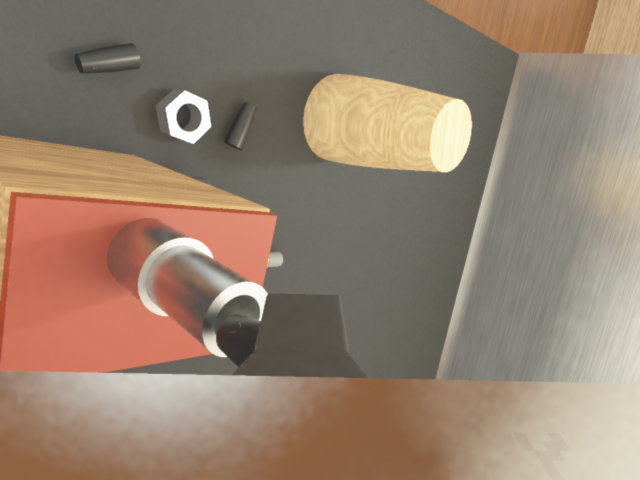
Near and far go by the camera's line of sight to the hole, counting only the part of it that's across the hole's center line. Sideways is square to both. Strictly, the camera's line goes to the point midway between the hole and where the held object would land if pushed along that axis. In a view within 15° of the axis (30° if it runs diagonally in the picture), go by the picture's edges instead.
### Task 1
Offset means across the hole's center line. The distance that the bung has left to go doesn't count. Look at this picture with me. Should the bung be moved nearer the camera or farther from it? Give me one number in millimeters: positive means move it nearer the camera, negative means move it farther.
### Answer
-2.4 mm
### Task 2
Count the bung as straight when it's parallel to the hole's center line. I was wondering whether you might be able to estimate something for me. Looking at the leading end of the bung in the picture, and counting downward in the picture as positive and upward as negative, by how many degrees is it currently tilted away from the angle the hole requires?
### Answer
+4°
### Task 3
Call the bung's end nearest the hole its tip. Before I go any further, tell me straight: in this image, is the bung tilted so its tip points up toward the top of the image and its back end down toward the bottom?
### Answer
No
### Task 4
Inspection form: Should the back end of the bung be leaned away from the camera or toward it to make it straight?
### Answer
The back end should be leaned 5° away from the camera.
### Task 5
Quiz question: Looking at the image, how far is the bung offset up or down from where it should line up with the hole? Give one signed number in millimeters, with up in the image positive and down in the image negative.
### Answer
-3.1 mm
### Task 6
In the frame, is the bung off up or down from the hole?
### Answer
down
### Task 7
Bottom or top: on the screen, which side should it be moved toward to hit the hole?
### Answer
top
